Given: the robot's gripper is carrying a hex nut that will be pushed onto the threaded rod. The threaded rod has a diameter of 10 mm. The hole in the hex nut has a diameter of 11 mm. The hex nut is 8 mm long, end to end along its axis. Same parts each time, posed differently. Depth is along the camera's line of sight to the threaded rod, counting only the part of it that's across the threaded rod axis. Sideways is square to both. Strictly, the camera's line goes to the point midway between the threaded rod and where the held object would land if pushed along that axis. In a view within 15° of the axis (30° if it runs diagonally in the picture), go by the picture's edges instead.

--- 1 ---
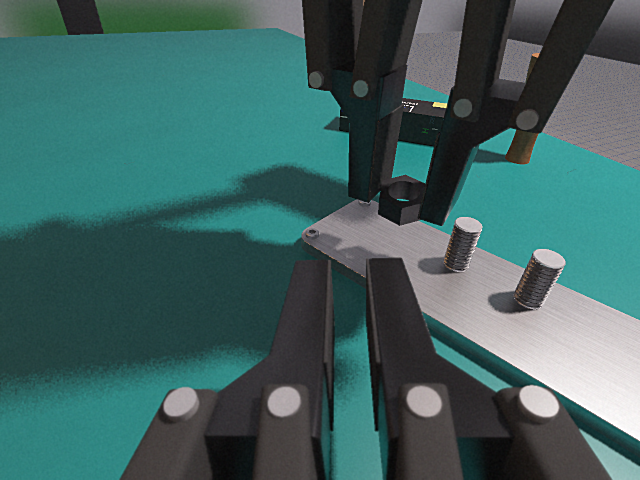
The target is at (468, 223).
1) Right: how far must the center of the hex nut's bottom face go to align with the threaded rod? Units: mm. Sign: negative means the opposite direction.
24.1
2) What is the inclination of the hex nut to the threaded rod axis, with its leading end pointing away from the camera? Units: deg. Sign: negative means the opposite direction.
11

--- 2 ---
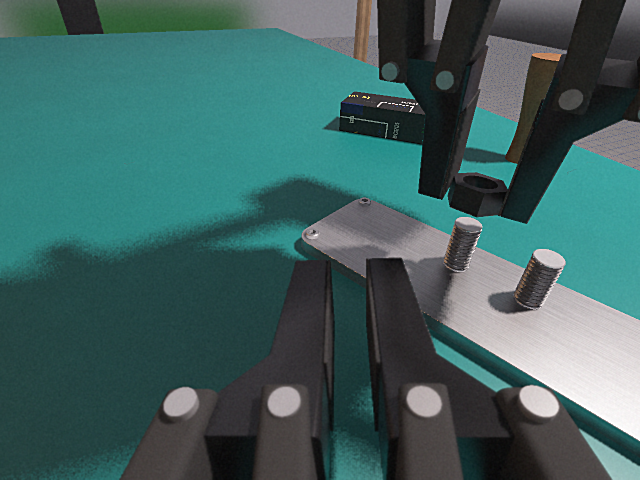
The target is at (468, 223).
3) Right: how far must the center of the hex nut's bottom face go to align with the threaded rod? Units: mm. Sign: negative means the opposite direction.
0.6
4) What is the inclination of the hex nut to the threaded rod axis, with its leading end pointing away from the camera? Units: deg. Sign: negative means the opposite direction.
-6

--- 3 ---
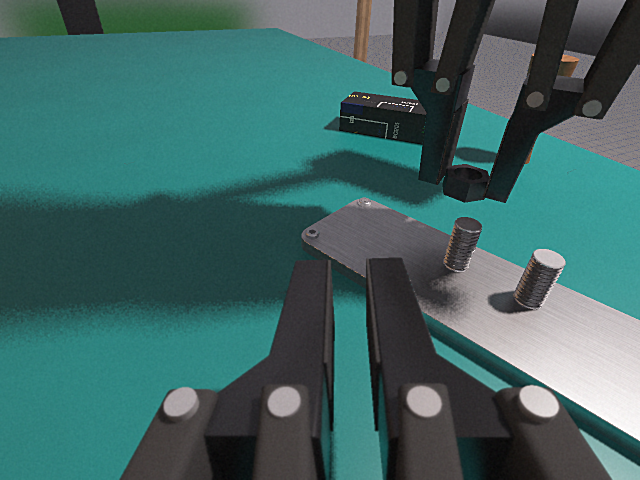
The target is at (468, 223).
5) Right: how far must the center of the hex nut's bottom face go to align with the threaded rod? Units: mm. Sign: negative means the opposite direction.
5.5
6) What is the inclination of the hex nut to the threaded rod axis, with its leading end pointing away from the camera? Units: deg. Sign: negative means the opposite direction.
0
